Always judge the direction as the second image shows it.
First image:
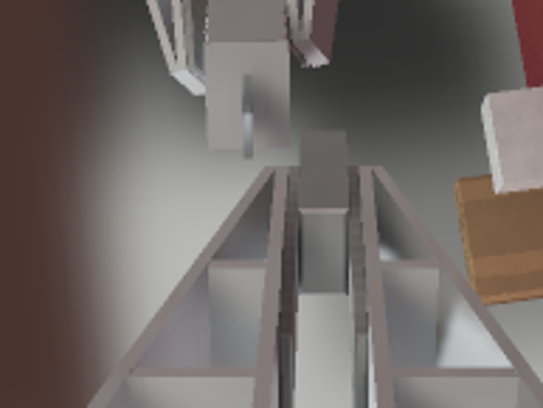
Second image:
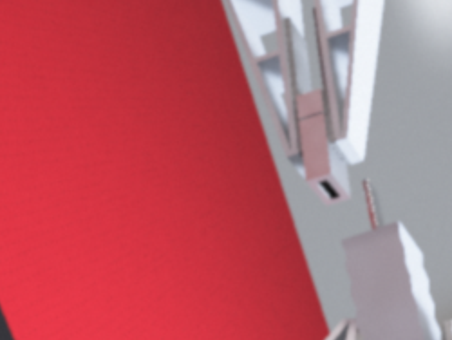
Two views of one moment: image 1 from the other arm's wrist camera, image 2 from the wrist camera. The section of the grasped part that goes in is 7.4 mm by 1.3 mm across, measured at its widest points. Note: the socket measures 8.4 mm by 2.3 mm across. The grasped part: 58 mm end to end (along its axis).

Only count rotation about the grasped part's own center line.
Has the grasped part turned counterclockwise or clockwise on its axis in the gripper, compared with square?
Counterclockwise
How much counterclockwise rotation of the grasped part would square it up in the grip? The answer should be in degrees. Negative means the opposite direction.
-18
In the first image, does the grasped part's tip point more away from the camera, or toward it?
Toward
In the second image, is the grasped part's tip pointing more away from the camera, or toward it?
Away
